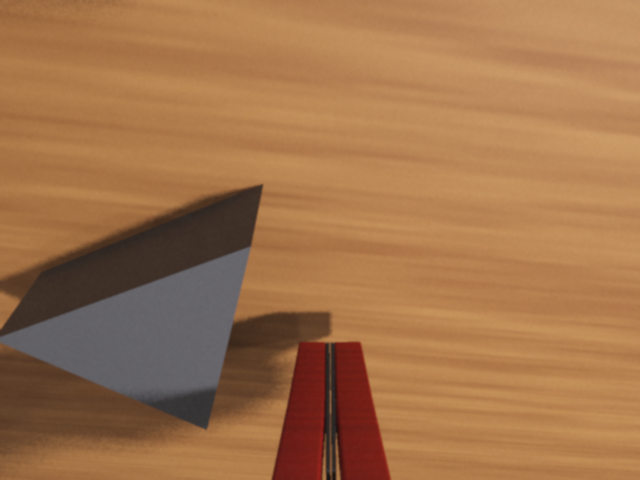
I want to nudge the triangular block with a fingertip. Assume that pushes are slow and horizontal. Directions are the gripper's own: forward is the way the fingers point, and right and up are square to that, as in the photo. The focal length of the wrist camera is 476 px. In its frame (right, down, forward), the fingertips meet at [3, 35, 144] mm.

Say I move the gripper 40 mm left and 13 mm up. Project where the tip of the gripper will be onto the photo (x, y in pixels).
[191, 326]

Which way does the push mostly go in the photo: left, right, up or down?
left

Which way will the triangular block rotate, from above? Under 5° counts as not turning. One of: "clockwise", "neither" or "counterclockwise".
neither
